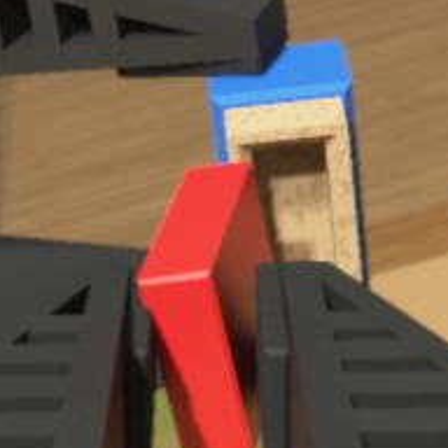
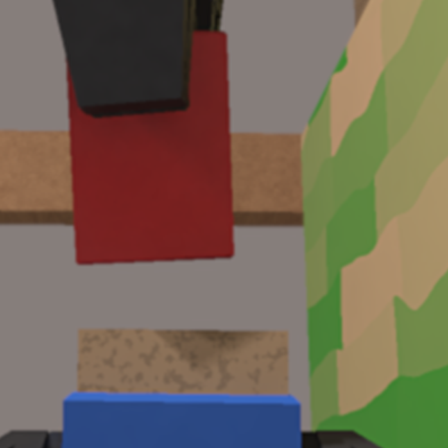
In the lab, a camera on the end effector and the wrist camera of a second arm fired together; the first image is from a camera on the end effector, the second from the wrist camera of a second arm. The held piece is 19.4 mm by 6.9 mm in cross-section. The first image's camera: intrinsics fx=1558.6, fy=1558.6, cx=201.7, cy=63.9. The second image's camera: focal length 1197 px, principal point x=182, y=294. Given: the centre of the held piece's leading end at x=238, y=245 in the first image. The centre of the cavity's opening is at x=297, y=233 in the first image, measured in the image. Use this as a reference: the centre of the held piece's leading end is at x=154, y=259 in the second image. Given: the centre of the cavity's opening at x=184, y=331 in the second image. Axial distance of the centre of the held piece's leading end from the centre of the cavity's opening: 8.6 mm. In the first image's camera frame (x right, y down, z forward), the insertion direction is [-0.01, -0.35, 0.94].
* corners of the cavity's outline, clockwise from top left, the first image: x=251, y=154, x=326, y=146, x=342, y=309, x=270, y=317
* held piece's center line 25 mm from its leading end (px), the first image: x=200, y=358
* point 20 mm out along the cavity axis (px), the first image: x=311, y=320
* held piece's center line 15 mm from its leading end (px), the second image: x=149, y=138
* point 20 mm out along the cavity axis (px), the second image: x=187, y=177
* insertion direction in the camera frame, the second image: [-0.01, 1.00, -0.06]
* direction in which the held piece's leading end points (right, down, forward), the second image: [0.04, 0.99, 0.11]
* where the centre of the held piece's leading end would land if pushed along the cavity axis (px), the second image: x=153, y=329
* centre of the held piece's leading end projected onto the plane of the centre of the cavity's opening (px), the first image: x=236, y=210
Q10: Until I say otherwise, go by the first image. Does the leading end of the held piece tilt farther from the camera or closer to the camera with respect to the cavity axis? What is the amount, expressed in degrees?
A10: farther, 3°
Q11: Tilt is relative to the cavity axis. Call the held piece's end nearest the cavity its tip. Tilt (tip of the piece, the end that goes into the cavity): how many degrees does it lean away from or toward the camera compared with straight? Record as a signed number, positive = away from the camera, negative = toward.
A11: 3°
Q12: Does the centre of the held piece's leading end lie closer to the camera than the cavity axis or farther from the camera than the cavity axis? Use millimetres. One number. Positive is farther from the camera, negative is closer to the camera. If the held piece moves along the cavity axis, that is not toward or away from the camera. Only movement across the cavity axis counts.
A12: -3.7
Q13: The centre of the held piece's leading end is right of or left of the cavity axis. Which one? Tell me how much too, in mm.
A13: left, 6.7 mm
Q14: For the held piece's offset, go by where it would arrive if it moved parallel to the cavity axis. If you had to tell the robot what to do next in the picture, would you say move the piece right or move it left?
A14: I'd say move it right.
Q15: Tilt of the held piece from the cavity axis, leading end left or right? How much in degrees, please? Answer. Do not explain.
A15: right, 10°
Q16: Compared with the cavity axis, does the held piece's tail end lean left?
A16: yes
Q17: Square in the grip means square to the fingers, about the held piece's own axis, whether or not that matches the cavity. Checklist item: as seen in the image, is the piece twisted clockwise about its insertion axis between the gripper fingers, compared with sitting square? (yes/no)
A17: No
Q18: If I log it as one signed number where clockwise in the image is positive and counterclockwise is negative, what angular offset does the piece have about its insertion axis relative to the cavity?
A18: -6°
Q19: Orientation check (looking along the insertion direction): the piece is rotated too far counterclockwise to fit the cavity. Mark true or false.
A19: True
